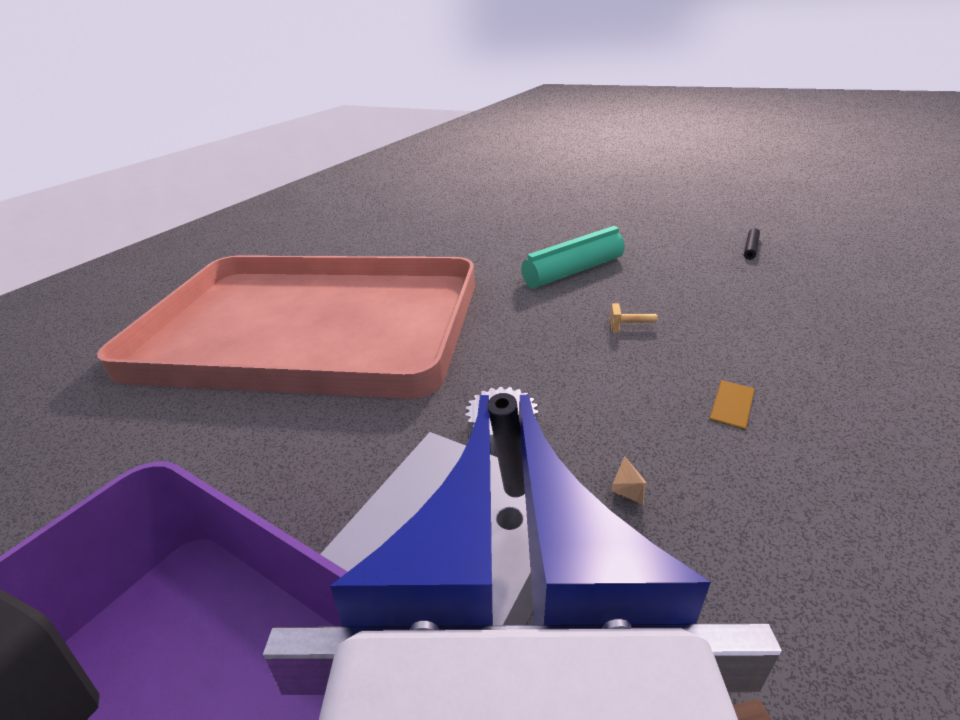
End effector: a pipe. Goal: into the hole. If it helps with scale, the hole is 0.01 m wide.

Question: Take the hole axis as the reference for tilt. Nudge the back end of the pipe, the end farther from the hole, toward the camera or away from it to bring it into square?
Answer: Away from it
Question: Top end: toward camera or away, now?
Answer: toward
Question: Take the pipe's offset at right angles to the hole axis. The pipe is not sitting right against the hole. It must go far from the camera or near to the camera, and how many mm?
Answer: Near to the camera, by 2.7 mm.
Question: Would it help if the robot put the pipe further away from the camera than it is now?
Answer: No
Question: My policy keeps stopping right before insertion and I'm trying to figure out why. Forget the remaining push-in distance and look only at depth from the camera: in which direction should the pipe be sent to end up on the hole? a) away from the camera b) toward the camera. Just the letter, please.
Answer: b
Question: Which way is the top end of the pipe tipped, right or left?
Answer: It's tipped left.
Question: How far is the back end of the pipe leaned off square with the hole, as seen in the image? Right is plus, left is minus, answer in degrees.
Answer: -4°
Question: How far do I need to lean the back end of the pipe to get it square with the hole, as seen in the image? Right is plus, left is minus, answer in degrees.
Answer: 4°
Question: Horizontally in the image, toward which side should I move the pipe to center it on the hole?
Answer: The left.
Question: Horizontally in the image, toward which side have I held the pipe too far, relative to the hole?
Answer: The right.
